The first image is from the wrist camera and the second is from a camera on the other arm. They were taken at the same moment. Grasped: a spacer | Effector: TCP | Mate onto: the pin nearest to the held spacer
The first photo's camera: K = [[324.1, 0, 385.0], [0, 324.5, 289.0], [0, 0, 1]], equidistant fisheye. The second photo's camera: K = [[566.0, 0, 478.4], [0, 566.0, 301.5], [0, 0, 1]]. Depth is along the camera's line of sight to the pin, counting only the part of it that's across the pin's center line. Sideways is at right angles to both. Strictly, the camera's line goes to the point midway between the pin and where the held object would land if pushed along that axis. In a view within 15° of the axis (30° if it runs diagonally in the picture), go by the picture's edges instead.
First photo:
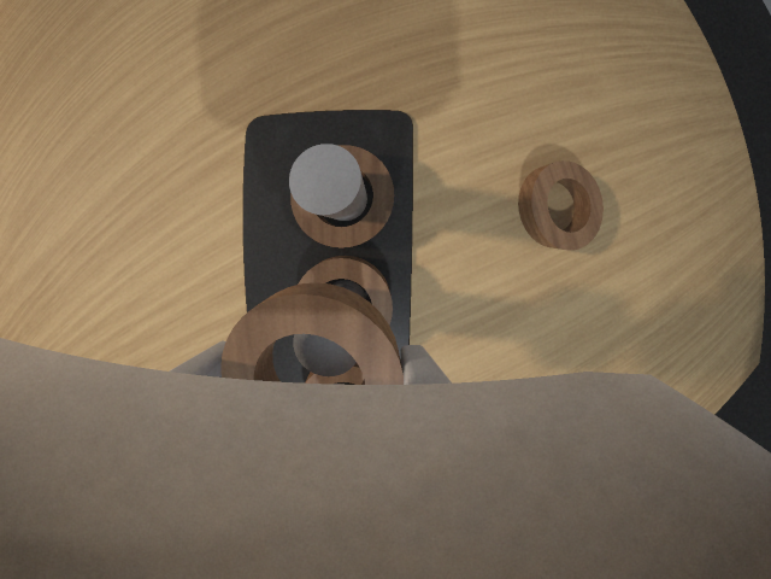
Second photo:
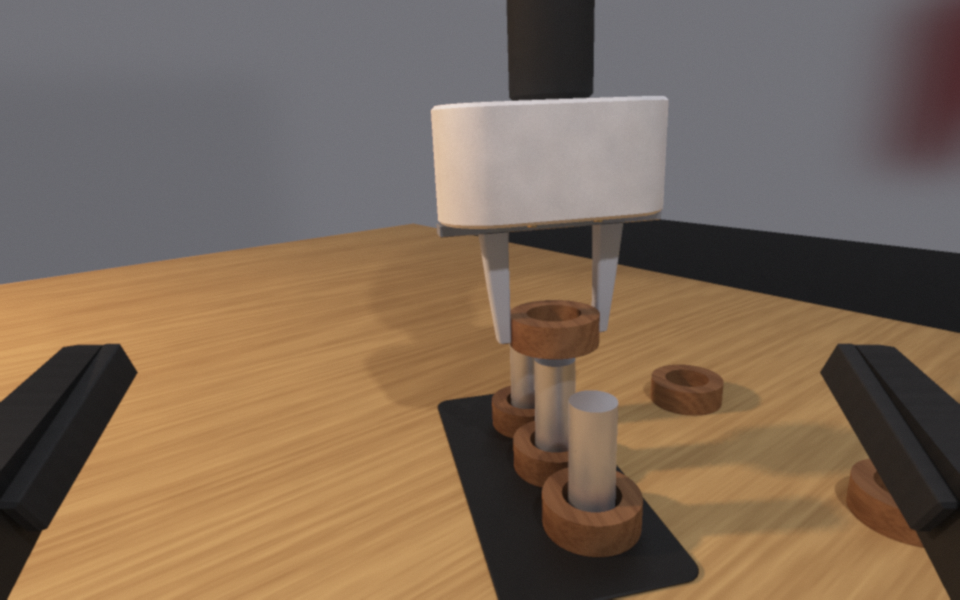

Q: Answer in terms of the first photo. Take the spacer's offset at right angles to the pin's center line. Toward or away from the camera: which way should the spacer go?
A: Toward the camera
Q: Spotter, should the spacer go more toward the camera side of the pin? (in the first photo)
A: Yes
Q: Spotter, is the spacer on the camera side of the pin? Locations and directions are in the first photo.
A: No
